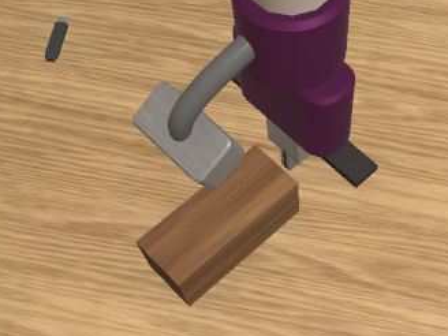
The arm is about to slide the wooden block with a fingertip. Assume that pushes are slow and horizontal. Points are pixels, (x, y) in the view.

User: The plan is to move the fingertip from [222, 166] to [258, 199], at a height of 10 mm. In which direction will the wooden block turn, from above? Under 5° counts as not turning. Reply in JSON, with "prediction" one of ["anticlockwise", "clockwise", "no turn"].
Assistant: {"prediction": "clockwise"}
